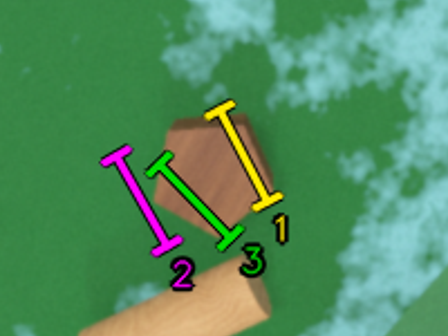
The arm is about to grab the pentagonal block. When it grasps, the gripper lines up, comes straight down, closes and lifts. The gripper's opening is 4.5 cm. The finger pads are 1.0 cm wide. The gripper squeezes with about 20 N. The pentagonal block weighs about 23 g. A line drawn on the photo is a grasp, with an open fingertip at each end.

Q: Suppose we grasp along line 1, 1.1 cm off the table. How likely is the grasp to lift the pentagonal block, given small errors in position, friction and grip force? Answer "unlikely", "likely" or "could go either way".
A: likely
